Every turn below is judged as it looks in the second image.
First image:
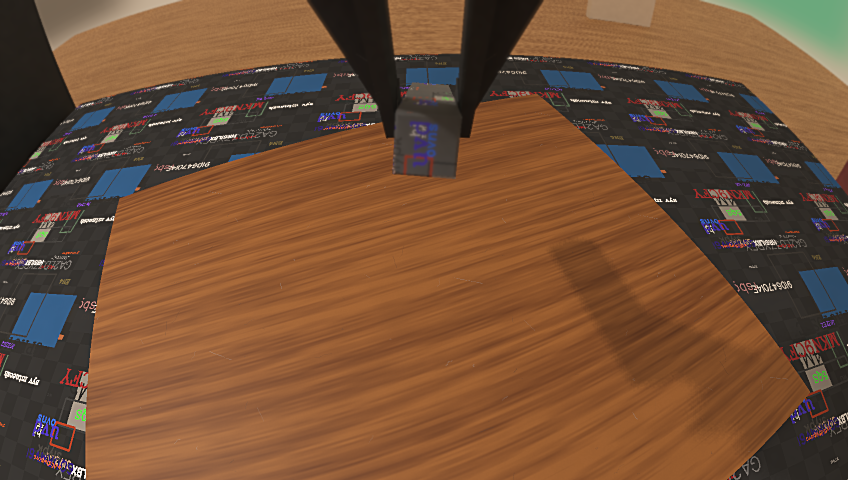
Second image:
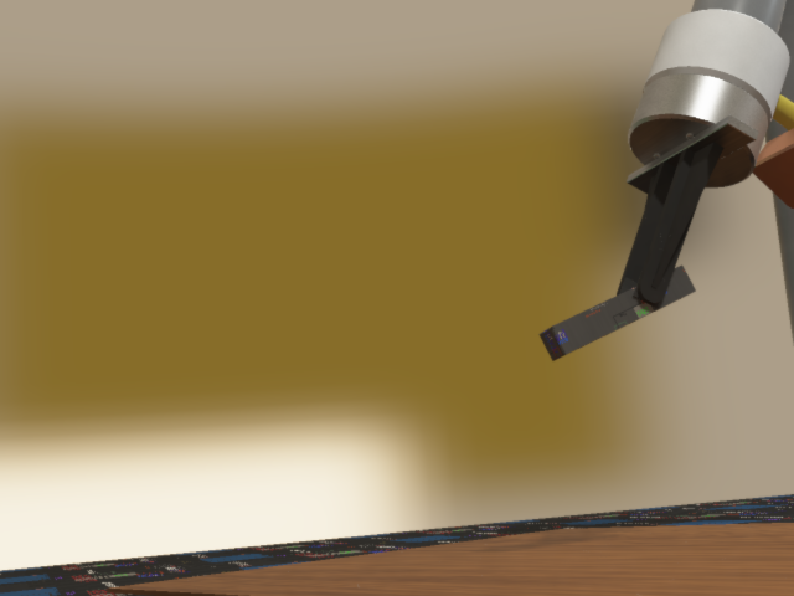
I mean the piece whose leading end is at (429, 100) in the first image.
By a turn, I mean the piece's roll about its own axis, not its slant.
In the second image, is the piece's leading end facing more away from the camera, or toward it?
toward
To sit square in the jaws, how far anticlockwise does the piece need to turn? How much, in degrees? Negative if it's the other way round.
-4.7
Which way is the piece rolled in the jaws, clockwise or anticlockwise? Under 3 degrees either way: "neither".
anticlockwise
